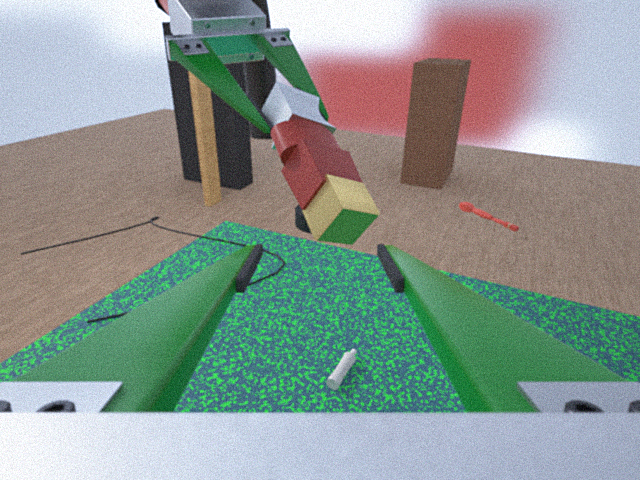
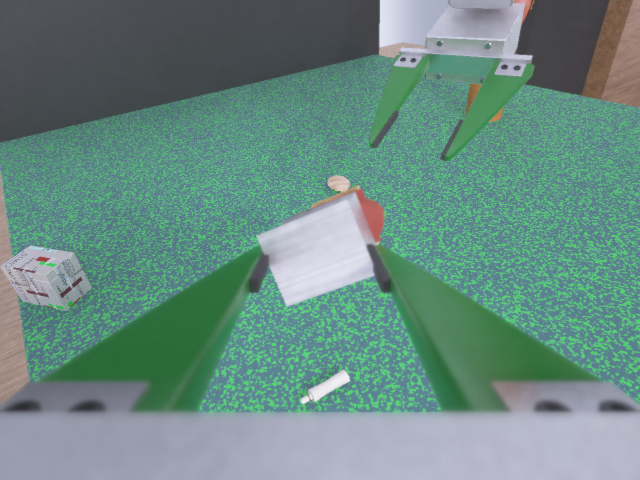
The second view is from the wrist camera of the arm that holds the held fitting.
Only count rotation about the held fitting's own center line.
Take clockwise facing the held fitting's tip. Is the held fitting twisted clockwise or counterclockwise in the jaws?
Clockwise
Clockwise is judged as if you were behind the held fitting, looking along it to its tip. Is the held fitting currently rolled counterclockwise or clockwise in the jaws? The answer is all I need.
Counterclockwise
